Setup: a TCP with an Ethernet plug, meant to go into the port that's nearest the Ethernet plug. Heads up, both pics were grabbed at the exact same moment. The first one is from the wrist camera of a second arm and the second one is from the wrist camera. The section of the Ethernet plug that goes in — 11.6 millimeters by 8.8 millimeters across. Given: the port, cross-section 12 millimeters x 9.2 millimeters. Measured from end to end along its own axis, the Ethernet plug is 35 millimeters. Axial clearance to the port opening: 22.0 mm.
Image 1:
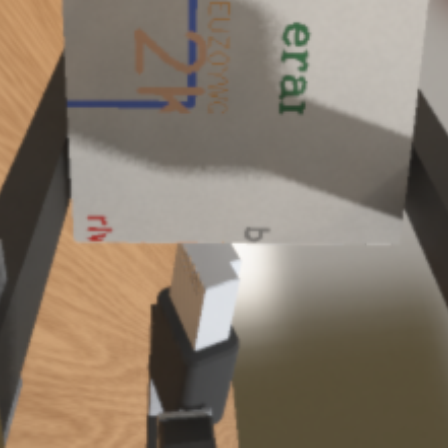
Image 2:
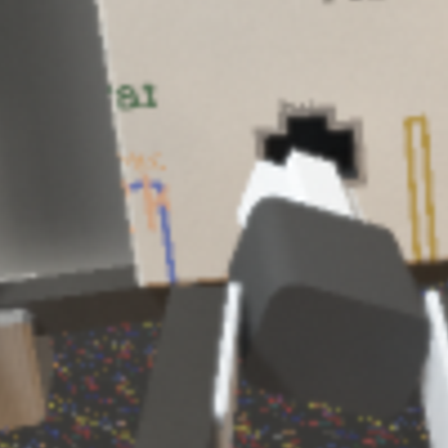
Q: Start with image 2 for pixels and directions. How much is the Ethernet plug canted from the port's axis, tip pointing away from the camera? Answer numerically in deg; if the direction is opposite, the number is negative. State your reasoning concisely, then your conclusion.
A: Tip at [295, 199]
30 mm back along its center line: [332, 327]
If it were straight, that would be at [294, 296]
The difference has a component of 32.5 px farther from the camera
At about 10.03 px/mm, that's 32.5 / 10.03 = 3.2 mm
Its rear end leans asin(3.2 / 30) = 6° that way, so its tip points closer to the camera
=> -6
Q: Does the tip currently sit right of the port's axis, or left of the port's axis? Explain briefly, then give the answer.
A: Tip at [295, 199], port at [310, 157]
Gap along the axis ≈ 22.0 mm
Pushed straight in, it lands at [296, 149]
Its miss has a component of 14.4 px left
Scale that way ≈ 7.62 px/mm
Offset = 14.4 / 7.62 = 1.9 mm
=> left
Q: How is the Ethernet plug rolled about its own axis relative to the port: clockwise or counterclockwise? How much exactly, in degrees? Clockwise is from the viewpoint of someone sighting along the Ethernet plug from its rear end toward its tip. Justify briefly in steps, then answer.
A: Across its tip, its midline runs from [247, 185] to [342, 213]
Matched to the port, that would run from [245, 205] to [345, 192]
So it's rolled about 26° clockwise
=> 26 deg clockwise
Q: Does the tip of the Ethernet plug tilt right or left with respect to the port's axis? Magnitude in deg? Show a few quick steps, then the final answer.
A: Tip at [295, 199]
30 mm back along its center line: [332, 327]
If it were straight, that would be at [294, 296]
The difference has a component of 37.6 px right
At about 10.82 px/mm, that's 37.6 / 10.82 = 3.5 mm
Its rear end leans asin(3.5 / 30) = 7° that way, so its tip points left
=> 7 deg left
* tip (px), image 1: [208, 256]
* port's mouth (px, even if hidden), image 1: [202, 140]
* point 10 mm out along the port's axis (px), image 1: [201, 191]
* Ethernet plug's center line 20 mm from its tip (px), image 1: [194, 335]
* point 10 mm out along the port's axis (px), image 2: [311, 179]
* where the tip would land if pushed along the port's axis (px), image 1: [210, 145]
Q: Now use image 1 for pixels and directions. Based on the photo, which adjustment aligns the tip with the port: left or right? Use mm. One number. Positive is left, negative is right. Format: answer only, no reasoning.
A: 1.3
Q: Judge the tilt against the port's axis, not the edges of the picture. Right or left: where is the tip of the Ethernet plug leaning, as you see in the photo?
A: right
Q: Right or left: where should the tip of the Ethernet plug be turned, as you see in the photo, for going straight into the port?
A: left
